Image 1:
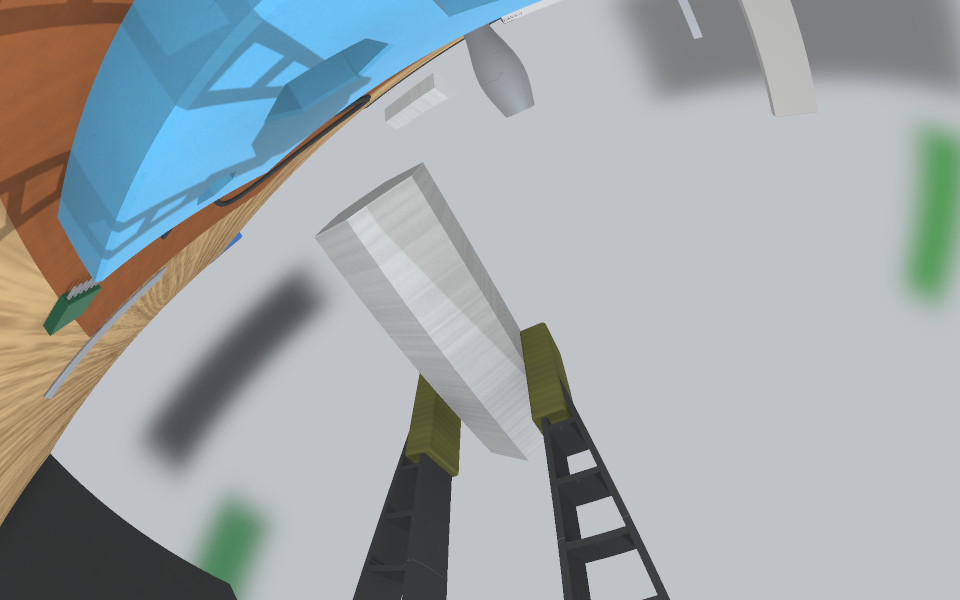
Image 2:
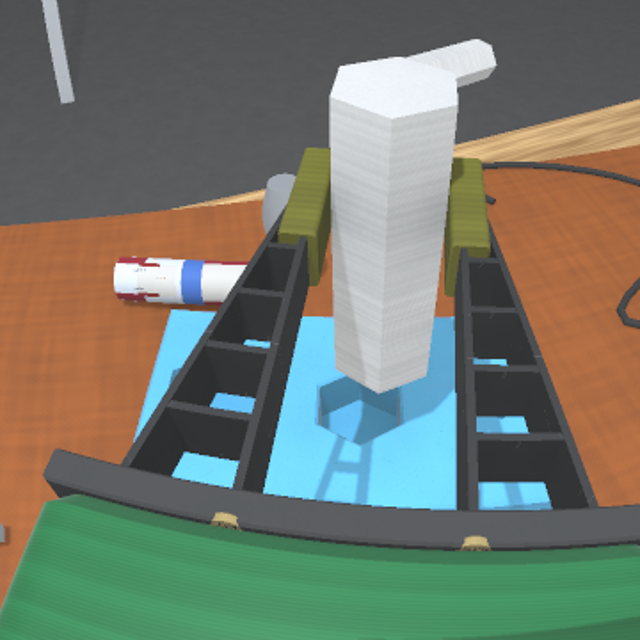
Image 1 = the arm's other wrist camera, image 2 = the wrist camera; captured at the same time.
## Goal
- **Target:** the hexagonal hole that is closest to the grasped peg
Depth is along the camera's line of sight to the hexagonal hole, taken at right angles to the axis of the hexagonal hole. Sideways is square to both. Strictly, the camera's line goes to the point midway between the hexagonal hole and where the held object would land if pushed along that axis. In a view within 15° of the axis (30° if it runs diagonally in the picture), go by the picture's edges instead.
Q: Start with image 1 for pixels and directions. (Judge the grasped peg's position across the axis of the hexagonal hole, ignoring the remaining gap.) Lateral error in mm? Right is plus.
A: -7 mm
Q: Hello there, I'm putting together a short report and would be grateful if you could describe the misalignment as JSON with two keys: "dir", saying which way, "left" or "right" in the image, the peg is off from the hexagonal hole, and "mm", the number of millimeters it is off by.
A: {"dir": "left", "mm": 7}
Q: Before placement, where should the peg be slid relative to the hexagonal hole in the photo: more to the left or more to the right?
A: It should be slid more to the right.
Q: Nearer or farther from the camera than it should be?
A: farther
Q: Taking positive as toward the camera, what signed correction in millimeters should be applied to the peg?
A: +3 mm
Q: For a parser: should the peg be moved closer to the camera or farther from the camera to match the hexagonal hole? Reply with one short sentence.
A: It should be moved closer to the camera.
